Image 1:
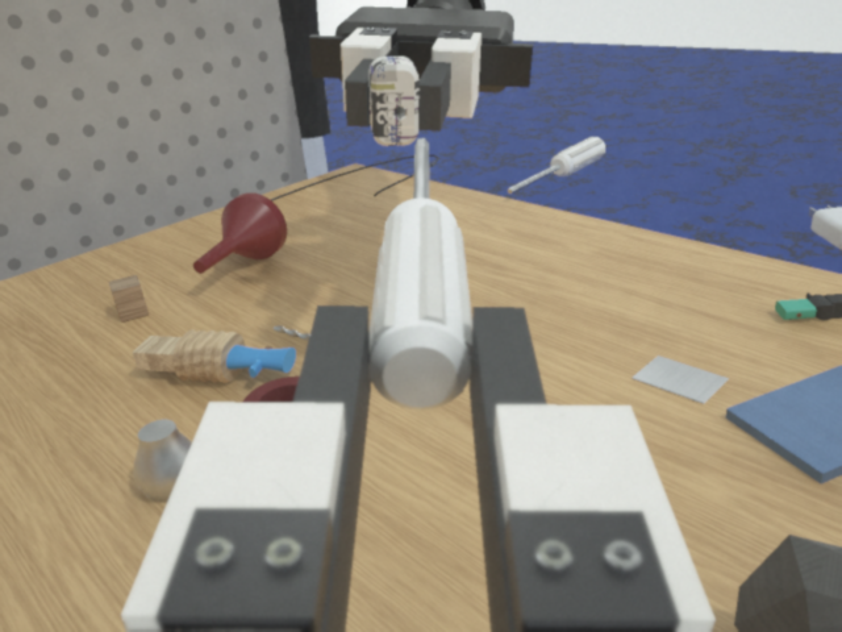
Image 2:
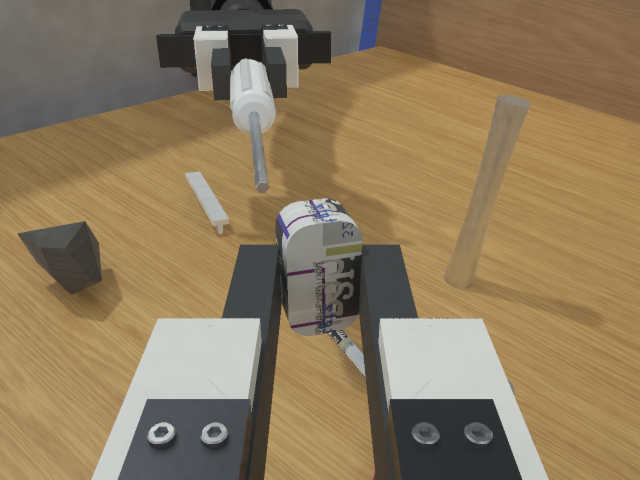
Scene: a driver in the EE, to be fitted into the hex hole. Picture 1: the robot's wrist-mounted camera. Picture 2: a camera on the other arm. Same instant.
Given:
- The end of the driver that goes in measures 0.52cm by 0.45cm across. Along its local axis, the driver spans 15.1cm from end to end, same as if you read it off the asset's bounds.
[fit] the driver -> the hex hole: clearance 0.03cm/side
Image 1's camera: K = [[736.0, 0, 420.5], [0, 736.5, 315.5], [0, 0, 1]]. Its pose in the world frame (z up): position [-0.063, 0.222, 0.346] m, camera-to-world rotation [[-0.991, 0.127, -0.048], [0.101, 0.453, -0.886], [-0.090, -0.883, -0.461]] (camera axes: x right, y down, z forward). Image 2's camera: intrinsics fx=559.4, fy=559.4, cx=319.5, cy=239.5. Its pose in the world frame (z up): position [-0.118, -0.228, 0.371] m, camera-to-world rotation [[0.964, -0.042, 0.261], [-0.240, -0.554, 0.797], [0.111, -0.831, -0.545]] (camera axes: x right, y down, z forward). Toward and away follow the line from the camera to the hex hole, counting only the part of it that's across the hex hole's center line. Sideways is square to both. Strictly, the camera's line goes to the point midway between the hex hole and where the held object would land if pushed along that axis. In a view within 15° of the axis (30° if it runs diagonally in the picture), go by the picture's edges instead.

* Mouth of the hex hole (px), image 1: [399, 112]
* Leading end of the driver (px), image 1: [422, 144]
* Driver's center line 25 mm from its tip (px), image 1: [421, 166]
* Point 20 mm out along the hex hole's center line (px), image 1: [404, 127]
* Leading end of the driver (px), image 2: [262, 187]
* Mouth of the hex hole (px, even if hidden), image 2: [304, 259]
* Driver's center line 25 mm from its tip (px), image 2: [259, 160]
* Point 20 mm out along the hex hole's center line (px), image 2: [289, 228]
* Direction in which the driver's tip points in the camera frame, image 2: [0.14, 0.51, -0.85]
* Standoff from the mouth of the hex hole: 48.0 mm
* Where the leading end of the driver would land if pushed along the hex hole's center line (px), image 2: [292, 253]
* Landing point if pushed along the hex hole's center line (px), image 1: [407, 106]
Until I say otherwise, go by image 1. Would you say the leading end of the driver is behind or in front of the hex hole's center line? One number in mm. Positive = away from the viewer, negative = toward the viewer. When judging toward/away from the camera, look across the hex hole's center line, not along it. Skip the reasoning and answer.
-1.4
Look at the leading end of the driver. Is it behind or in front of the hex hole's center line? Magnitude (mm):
1.4 mm in front
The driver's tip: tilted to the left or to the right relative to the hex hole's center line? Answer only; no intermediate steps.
Right
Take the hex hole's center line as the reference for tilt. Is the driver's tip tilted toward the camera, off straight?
No.
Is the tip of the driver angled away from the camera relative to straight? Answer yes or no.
yes
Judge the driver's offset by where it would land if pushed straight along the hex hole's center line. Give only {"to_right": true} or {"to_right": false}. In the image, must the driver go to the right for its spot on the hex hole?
{"to_right": false}
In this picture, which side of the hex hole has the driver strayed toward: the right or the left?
It has strayed toward the right.
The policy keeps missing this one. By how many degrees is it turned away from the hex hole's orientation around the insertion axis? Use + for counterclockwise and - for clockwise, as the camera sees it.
-22°
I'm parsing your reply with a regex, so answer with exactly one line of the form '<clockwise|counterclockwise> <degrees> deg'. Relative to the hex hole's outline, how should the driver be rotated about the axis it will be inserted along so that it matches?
counterclockwise 22 deg
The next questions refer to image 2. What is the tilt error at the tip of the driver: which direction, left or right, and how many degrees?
Left, 8°
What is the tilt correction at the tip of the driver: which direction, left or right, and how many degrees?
Right, 8°
